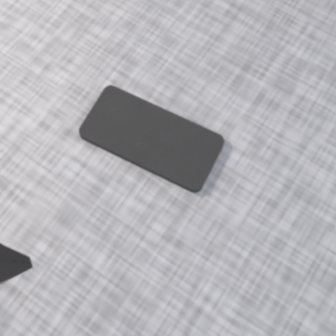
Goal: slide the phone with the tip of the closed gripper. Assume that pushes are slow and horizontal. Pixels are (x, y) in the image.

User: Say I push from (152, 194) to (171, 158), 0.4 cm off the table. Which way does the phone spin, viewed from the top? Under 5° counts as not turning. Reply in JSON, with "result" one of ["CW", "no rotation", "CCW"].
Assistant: {"result": "CCW"}
